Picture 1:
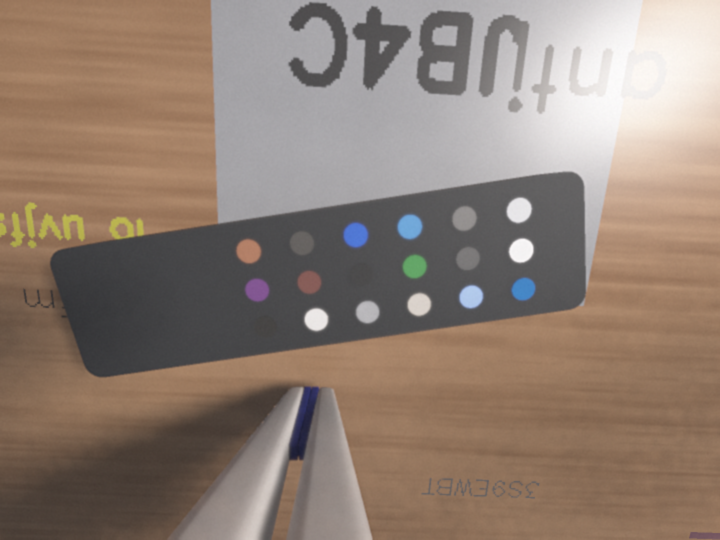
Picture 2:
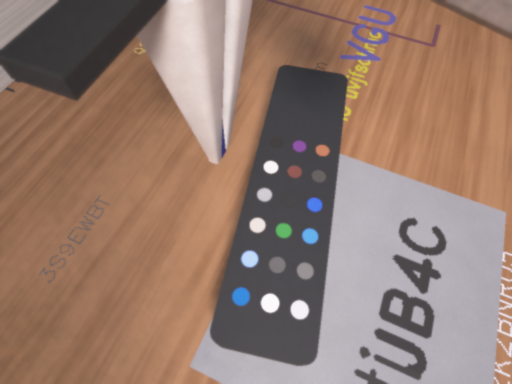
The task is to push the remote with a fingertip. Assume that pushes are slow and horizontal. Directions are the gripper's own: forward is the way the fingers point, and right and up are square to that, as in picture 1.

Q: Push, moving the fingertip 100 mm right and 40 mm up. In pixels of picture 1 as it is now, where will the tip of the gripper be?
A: [613, 286]

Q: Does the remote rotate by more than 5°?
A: No

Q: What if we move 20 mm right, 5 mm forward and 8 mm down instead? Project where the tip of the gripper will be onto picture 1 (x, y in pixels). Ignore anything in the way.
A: [367, 406]

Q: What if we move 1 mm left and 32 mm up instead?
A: [307, 304]
